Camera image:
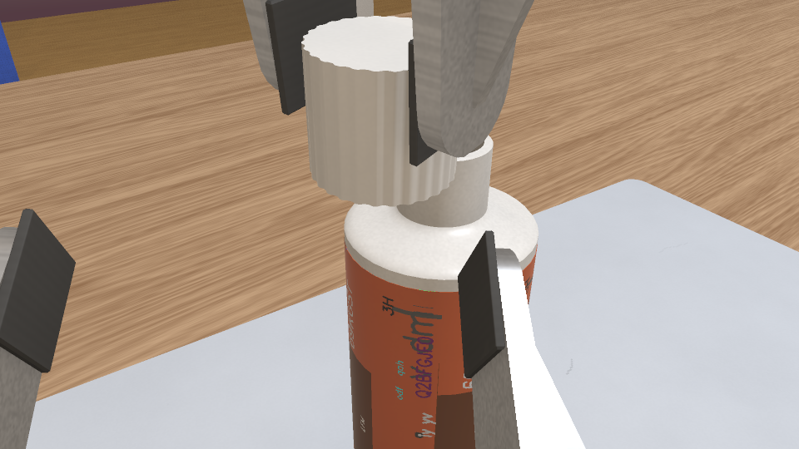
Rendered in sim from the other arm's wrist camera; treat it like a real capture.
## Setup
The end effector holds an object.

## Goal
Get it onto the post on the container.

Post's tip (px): (444, 139)
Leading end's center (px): (383, 166)
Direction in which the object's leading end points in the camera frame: [-0.03, 0.81, 0.58]
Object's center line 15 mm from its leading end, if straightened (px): (382, 88)
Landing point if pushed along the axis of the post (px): (383, 175)
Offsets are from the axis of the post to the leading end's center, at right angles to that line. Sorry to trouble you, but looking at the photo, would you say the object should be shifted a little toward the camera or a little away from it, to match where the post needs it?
away
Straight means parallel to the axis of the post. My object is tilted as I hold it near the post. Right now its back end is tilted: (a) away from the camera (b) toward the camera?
b
